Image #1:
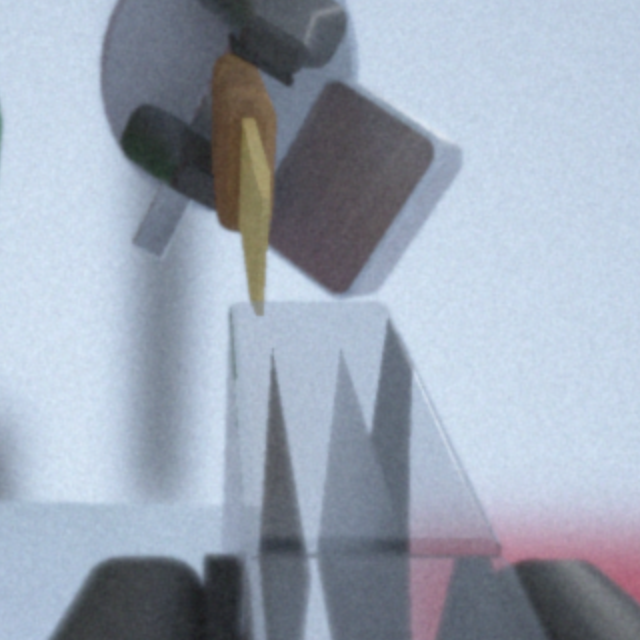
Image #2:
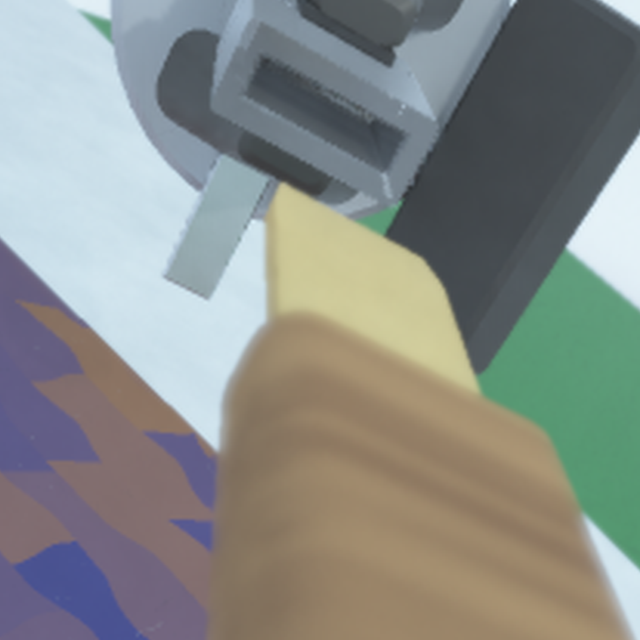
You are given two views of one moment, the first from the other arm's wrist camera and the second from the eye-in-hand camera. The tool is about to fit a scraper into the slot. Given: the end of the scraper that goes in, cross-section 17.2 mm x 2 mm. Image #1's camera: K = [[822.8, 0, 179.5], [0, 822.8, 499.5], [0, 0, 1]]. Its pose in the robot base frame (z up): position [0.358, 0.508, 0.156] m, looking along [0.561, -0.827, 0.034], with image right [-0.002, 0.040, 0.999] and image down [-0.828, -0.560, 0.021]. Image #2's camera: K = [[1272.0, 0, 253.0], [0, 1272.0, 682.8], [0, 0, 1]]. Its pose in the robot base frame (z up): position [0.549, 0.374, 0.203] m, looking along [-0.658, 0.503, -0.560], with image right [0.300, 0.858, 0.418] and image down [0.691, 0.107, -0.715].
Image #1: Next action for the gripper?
It's lined up and straight, so push it straight in.

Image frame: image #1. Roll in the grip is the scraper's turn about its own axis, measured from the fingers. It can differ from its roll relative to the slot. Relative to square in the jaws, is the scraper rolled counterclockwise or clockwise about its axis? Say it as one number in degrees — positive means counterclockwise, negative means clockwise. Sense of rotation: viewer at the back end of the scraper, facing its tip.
-28
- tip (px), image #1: (263, 259)
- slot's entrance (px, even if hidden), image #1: (295, 456)
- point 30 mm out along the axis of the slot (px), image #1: (269, 311)
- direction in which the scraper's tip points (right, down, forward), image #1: [-0.02, 0.58, -0.82]
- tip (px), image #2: (349, 225)
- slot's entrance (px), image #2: (325, 116)
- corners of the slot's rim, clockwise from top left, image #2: (262, 55), (405, 136), (385, 174), (243, 96)
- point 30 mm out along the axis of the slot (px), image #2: (338, 181)
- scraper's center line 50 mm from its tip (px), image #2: (394, 460)
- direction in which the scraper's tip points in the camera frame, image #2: [0.01, -0.59, 0.81]
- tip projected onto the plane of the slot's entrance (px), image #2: (326, 114)
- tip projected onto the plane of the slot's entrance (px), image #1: (299, 457)
